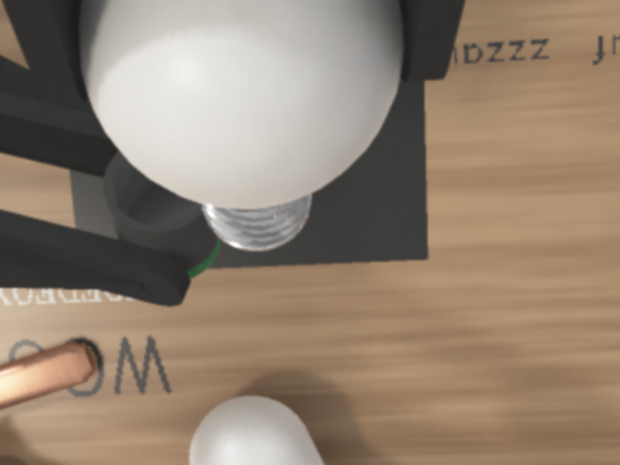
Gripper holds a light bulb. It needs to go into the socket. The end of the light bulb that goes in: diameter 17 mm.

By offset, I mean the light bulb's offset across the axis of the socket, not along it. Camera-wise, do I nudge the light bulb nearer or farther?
farther
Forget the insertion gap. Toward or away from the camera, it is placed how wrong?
Too much toward the camera
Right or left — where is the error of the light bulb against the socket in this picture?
Right
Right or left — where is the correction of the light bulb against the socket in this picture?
Left
